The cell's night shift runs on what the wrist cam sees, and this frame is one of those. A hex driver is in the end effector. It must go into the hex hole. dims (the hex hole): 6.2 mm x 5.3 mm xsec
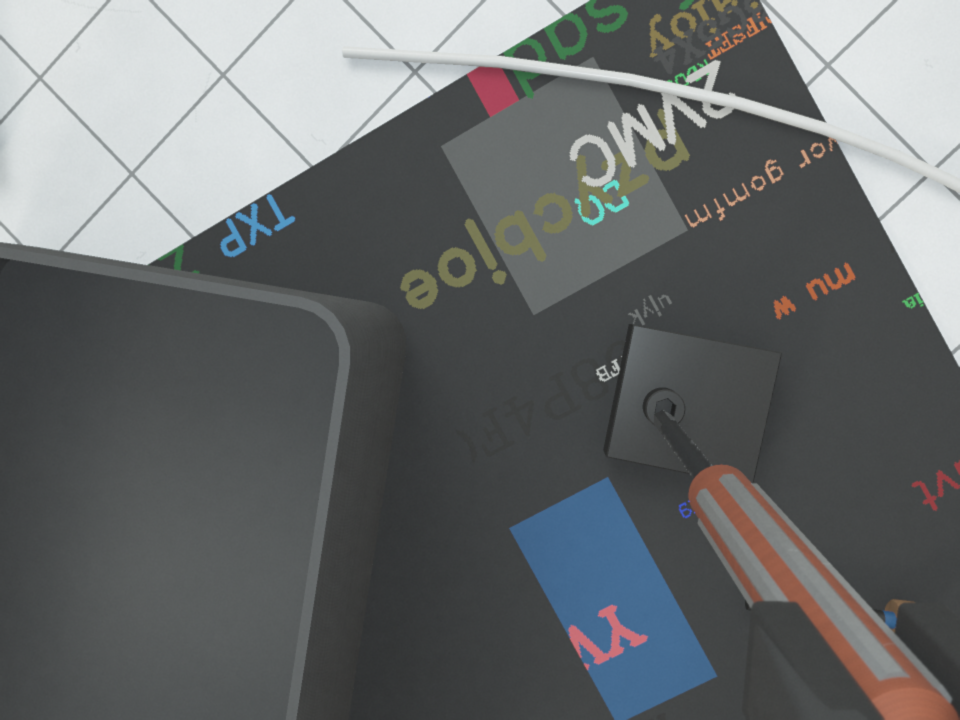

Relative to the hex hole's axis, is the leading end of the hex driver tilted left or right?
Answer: Left
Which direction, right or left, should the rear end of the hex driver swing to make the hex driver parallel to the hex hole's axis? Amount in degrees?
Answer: Left, 5°
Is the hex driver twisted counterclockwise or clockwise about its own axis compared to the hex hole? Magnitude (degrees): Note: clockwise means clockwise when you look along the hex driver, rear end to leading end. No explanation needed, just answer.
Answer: Counterclockwise, 10°
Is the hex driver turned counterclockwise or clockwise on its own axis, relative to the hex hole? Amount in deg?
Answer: Counterclockwise, 10°
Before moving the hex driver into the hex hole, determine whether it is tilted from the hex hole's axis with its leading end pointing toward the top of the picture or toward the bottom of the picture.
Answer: Up
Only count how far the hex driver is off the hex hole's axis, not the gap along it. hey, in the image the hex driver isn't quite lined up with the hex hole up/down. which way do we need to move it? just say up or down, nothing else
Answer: up
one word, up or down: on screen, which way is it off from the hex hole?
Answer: down
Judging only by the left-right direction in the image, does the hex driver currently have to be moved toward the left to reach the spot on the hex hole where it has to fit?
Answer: No
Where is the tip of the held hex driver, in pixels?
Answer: (661, 418)
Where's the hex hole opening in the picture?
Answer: (665, 409)
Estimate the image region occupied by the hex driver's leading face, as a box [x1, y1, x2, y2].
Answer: [653, 409, 670, 426]
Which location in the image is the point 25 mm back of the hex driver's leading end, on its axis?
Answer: (684, 448)
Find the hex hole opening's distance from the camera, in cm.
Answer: 22.0 cm
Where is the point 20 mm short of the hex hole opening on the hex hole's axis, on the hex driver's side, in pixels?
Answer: (677, 419)
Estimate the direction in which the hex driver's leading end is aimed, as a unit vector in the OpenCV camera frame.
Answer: [0.01, -0.22, 0.98]
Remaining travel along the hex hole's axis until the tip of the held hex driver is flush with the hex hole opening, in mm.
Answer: Can't tell exactly when looking along the axis: probably 0 to 11 mm. A side view would help.
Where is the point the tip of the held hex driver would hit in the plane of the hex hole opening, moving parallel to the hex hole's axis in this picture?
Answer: (661, 417)
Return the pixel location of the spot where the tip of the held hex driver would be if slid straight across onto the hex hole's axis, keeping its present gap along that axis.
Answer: (666, 410)
